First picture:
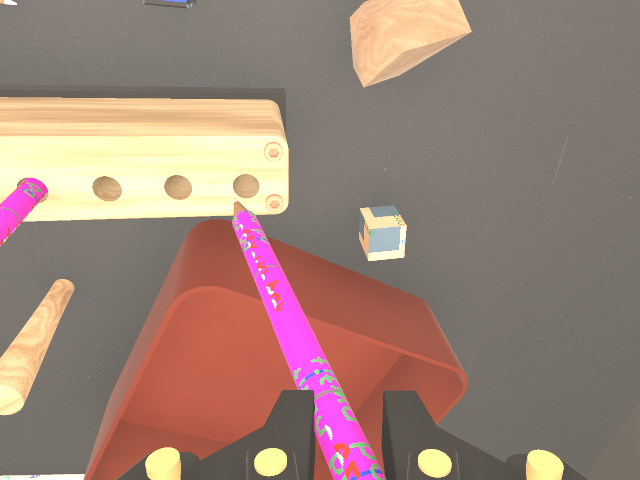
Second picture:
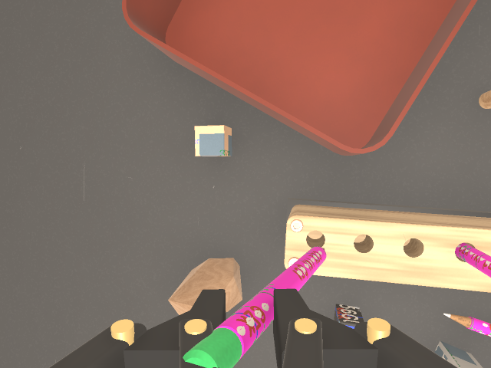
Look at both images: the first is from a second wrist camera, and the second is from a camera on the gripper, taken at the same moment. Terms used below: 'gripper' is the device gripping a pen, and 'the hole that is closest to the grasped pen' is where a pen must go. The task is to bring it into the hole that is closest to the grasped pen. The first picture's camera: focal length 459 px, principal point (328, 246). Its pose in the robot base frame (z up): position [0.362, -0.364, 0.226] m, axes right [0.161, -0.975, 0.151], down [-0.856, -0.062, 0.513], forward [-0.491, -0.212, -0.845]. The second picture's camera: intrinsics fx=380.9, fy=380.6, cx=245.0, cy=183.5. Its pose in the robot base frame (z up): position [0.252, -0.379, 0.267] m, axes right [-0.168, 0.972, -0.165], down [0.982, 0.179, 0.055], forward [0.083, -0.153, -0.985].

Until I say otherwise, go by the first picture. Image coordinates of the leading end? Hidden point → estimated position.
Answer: (234, 199)

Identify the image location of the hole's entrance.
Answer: (246, 186)

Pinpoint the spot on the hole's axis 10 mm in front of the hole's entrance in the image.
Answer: (246, 197)

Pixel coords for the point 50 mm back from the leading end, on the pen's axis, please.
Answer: (271, 282)

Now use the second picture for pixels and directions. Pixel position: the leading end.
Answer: (323, 248)

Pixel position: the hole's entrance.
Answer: (315, 239)

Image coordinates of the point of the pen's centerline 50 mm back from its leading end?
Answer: (300, 272)

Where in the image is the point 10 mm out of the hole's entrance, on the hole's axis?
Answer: (316, 243)

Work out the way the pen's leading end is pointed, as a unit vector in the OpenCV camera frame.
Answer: [0.37, -0.02, 0.93]

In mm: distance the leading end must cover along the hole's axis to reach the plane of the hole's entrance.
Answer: 14.0 mm

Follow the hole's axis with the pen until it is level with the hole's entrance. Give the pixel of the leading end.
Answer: (322, 242)

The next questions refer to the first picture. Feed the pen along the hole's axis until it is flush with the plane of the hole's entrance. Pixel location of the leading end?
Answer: (235, 183)

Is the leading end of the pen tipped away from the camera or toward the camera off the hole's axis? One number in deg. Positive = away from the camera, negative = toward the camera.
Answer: -1

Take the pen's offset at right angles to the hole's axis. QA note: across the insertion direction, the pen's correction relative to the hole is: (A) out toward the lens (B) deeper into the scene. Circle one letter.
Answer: B

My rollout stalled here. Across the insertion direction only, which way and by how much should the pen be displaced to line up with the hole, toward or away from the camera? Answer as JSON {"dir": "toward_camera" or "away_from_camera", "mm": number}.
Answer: {"dir": "away_from_camera", "mm": 1.1}

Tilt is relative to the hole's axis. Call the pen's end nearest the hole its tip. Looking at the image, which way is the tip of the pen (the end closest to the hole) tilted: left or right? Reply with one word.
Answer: left

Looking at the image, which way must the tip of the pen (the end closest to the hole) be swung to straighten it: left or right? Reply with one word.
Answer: right
